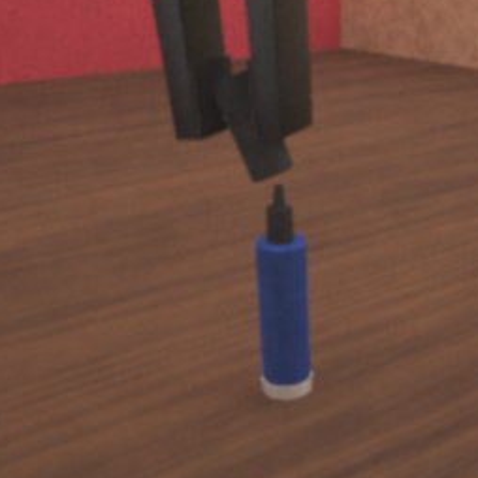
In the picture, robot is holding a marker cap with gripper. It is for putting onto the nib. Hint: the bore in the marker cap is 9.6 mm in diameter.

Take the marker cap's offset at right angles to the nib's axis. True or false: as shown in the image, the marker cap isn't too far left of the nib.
False

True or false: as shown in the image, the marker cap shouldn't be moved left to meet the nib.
True

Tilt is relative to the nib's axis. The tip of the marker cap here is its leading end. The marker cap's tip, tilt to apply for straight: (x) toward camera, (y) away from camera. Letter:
y

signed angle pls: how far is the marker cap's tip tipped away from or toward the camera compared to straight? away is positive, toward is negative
-8°

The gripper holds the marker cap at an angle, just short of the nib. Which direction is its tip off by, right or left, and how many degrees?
Right, 20 degrees

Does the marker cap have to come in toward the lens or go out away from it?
in

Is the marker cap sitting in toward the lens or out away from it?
out

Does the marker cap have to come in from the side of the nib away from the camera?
Yes
